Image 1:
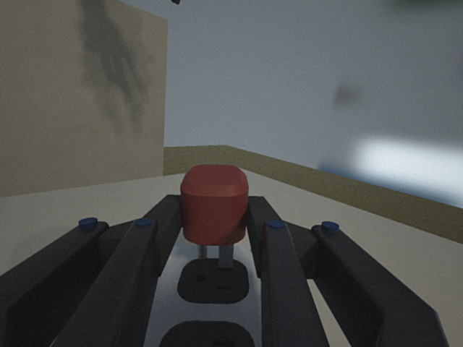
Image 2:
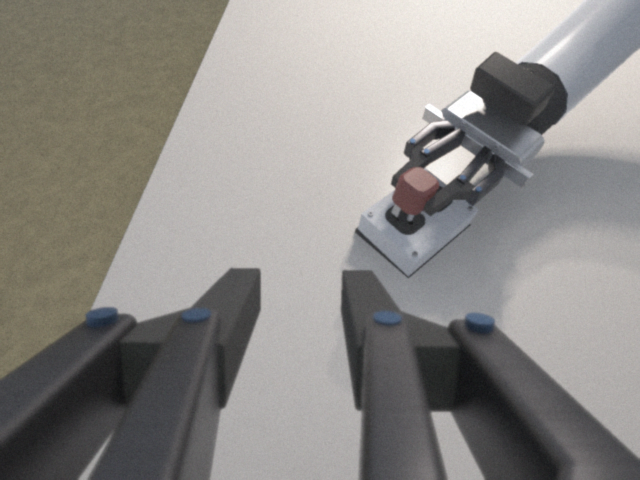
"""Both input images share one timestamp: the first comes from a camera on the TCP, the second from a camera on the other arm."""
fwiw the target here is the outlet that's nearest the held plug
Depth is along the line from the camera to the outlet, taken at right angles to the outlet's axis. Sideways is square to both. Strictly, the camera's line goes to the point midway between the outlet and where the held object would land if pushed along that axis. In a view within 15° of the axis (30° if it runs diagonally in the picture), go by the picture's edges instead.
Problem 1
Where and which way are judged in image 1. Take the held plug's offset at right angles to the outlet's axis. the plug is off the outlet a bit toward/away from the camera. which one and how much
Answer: away, 4 mm
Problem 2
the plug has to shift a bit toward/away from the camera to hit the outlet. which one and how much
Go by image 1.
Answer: toward, 4 mm
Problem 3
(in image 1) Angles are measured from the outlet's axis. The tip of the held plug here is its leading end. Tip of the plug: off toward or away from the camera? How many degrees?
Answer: Away, 6.2°
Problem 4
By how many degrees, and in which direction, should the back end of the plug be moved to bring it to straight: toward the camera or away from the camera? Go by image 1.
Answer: 6.2°, away from the camera
